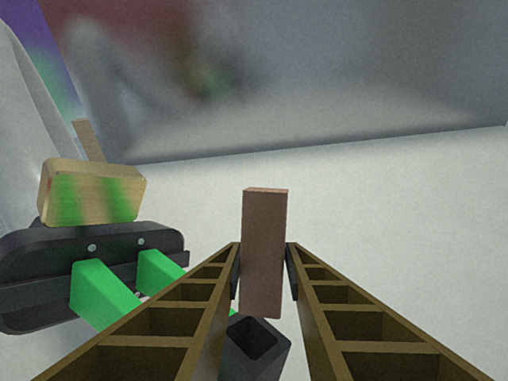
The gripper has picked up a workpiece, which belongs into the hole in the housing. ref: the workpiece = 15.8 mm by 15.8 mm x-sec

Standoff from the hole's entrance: 14.4 mm
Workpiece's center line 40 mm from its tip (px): [266, 203]

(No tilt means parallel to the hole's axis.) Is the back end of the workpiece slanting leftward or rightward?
It slants leftward.

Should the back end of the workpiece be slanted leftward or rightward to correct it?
It should be slanted rightward.
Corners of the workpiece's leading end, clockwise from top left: [245, 291], [282, 296], [280, 320], [237, 314]

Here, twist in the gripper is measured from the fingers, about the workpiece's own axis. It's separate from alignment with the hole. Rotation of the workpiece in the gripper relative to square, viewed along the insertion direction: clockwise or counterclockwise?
Clockwise

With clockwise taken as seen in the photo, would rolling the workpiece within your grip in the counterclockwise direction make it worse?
No

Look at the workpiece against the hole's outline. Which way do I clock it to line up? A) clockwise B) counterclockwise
A

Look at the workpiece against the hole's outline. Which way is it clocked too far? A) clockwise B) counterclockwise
B
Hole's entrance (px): [251, 335]

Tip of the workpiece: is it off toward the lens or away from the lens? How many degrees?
Toward the lens, 2°

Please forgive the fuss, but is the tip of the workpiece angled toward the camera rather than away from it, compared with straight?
Yes
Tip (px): [261, 304]
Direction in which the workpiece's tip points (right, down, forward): [-0.04, 0.99, 0.10]
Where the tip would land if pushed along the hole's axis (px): [251, 335]
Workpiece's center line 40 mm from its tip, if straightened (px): [291, 208]
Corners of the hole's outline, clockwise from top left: [222, 330], [249, 314], [279, 340], [253, 362]
